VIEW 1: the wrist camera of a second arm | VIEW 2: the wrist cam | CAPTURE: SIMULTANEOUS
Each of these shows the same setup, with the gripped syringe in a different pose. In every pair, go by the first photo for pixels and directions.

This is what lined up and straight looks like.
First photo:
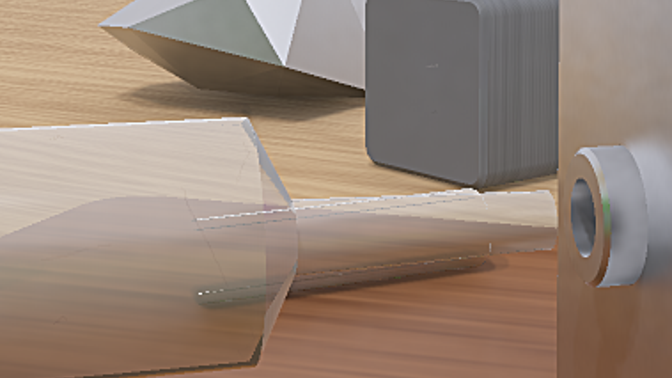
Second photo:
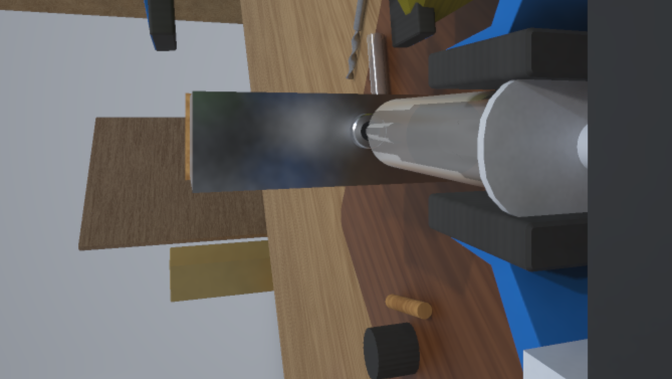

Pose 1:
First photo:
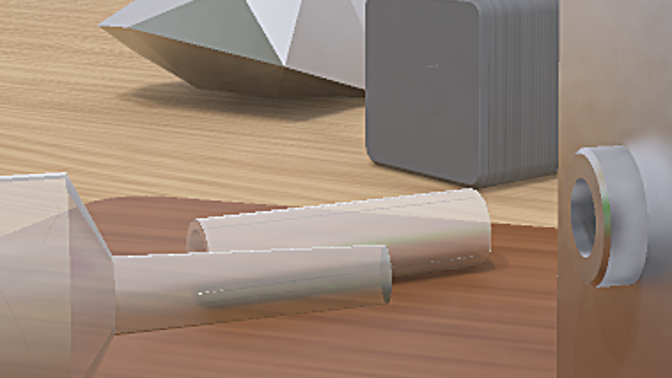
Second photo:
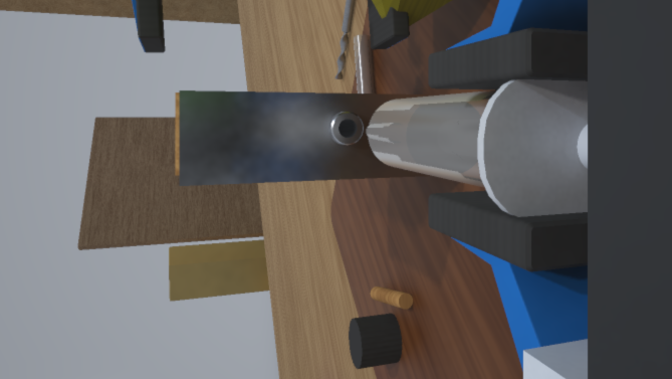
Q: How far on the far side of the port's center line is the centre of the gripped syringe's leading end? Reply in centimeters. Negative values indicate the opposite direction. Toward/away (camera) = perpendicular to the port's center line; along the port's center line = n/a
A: 0.15

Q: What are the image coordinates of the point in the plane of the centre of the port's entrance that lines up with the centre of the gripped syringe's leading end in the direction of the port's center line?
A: (579, 259)

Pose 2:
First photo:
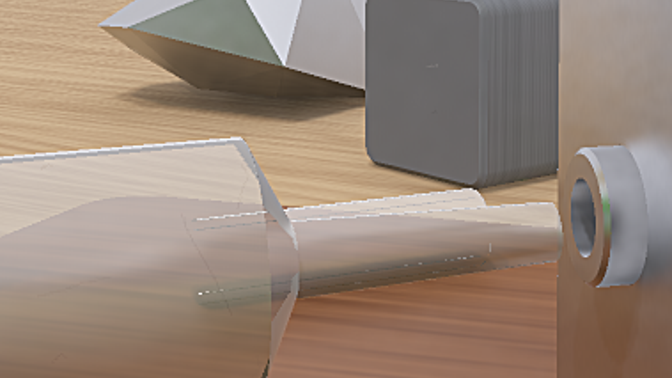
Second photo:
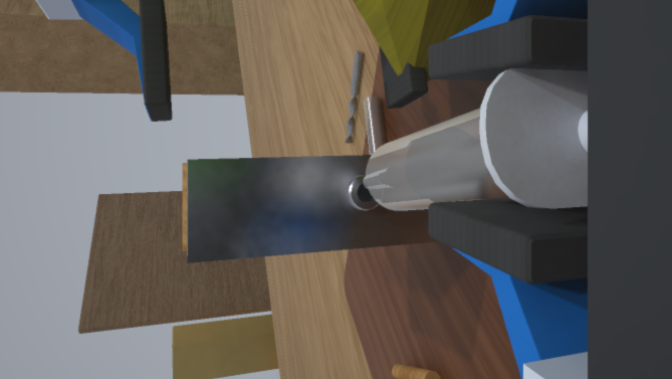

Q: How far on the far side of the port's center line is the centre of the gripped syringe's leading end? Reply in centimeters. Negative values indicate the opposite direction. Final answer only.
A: -0.28

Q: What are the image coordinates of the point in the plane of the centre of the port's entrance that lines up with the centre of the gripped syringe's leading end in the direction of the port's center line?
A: (595, 228)

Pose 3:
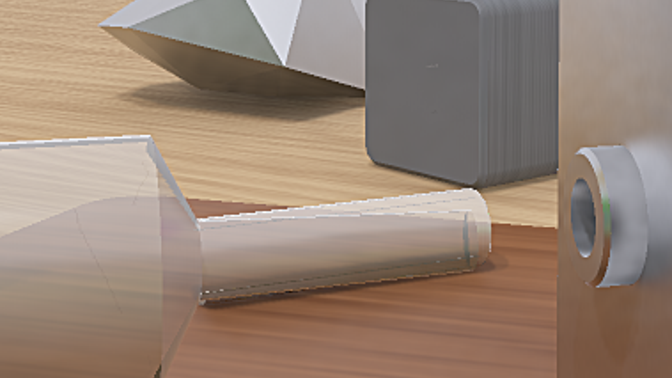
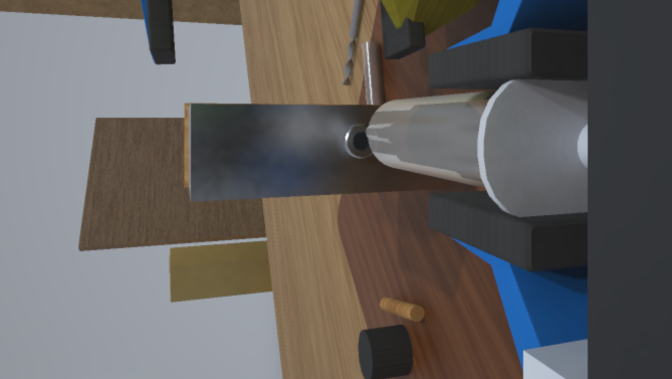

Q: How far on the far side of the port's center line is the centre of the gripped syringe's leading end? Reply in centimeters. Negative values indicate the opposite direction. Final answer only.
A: -0.28

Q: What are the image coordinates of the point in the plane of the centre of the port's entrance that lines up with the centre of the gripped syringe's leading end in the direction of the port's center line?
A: (596, 231)

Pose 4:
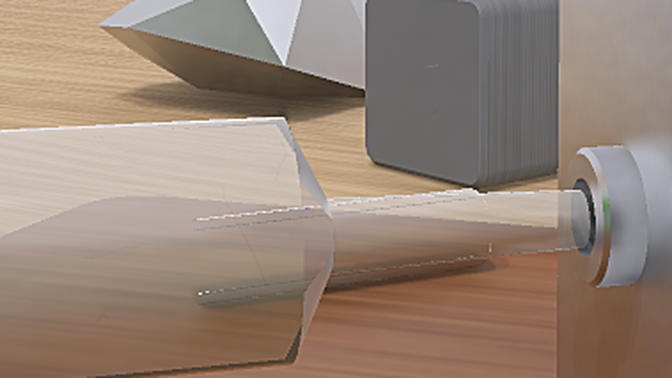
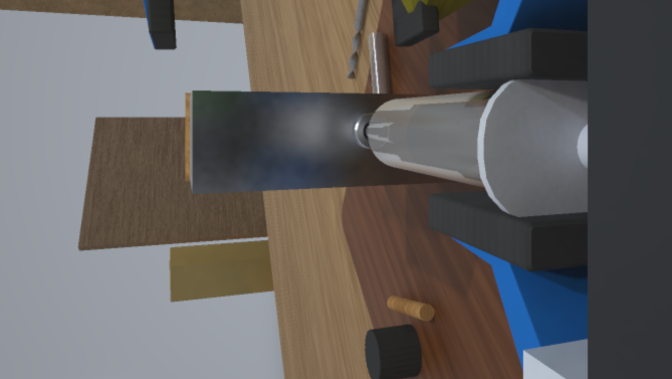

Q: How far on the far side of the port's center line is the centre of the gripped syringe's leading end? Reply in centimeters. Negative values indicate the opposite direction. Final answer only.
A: 0.01

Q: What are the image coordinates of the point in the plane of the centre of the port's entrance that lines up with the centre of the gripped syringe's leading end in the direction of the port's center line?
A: (582, 218)
